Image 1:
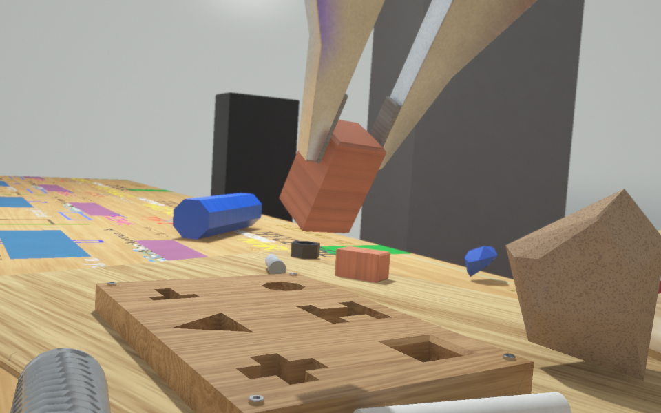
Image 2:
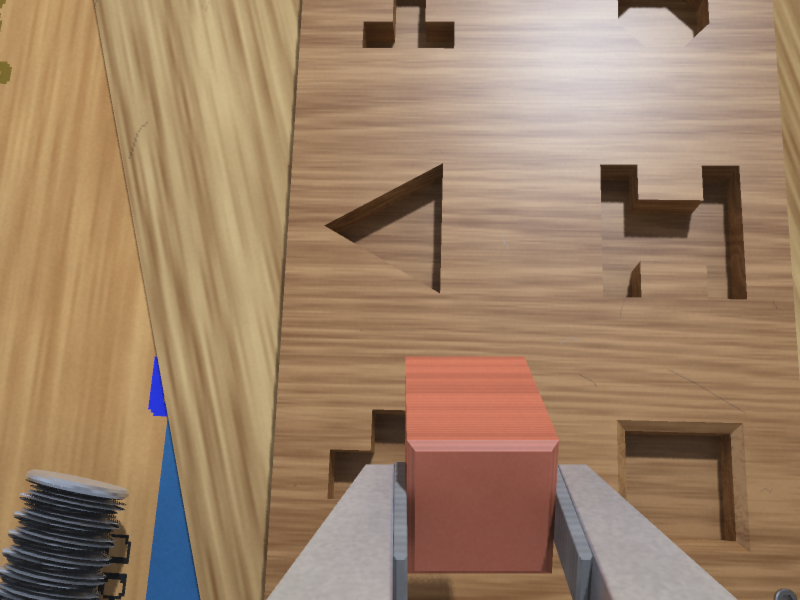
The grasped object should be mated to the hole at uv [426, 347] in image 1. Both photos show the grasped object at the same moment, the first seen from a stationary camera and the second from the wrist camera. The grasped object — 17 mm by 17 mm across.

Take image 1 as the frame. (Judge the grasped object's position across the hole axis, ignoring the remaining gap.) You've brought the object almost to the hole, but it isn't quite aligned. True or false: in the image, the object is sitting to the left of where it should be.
True
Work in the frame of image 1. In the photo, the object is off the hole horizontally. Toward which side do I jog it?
The right side
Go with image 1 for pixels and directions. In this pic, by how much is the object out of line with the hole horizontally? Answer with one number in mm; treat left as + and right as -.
+39.1 mm
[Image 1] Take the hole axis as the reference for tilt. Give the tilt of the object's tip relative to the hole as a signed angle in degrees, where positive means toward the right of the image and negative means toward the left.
-20°
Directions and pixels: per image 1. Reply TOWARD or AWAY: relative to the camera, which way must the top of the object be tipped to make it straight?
AWAY
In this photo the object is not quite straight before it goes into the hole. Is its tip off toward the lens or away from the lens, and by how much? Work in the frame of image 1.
Away from the lens, 21°
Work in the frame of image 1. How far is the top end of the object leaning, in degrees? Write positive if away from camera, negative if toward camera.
-21°
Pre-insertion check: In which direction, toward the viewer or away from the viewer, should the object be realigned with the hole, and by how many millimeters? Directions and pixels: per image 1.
Away from the viewer, 18.4 mm
